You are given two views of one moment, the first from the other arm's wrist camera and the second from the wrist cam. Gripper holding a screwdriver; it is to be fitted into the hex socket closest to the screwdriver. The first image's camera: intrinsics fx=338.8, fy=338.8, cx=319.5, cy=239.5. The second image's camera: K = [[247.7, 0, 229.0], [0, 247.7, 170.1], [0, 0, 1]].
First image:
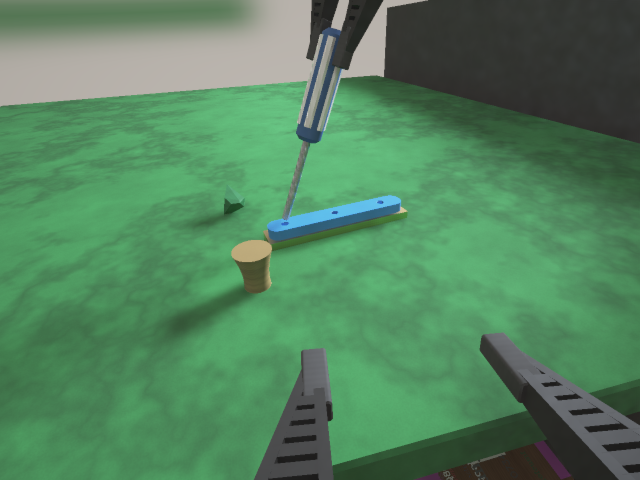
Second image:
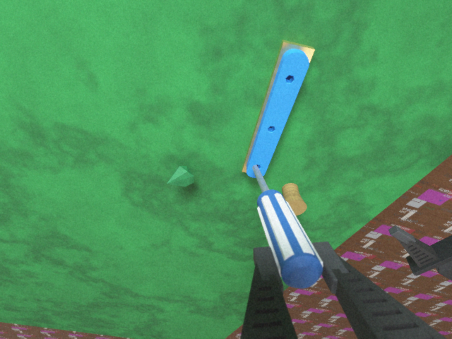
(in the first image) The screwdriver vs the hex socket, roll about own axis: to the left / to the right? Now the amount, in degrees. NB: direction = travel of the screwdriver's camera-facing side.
Unclear from this view: probably between 19° left and 22° right. A closer look or another angle would help.
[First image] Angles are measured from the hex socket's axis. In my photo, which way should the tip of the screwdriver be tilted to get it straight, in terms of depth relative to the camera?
Away from the camera
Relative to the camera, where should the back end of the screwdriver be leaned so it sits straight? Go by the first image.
Toward the camera
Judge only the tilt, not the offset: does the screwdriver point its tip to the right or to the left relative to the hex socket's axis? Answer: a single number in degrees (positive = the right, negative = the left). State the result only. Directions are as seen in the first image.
-20
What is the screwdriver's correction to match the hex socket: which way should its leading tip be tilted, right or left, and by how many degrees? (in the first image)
Right, 20 degrees
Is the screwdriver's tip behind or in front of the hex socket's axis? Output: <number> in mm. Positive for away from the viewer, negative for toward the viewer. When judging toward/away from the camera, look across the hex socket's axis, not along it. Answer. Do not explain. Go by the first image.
3
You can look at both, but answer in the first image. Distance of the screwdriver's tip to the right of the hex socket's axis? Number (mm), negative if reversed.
1
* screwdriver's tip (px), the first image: (285, 219)
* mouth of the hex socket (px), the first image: (285, 223)
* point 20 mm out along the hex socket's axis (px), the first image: (282, 200)
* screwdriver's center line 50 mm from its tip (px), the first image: (302, 158)
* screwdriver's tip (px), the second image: (255, 167)
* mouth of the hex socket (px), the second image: (257, 167)
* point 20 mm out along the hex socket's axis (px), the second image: (258, 181)
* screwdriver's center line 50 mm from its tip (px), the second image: (265, 191)
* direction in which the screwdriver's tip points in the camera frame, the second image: [-0.06, -0.37, 0.93]
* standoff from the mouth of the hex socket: 3 mm
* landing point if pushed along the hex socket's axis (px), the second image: (254, 165)
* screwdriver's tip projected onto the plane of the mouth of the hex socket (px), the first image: (285, 221)
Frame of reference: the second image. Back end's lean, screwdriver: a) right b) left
a
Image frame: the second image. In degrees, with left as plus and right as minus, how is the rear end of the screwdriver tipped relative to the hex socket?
-8°
